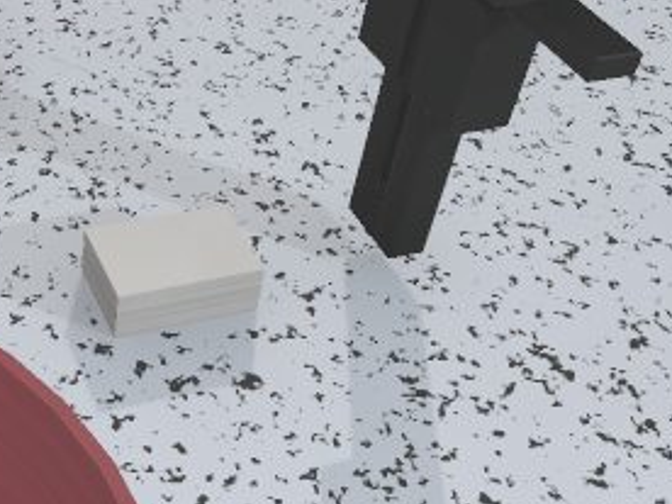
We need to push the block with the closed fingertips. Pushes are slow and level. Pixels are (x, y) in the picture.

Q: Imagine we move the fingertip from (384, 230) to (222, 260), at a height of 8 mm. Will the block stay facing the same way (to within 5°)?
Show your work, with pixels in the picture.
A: In the picture, it goes mostly left.
The center of mass is at (170, 269).
The push's line passes through the center of mass.
Pushing left, through the center of mass, slides it with almost no turn.
Answer: Yes
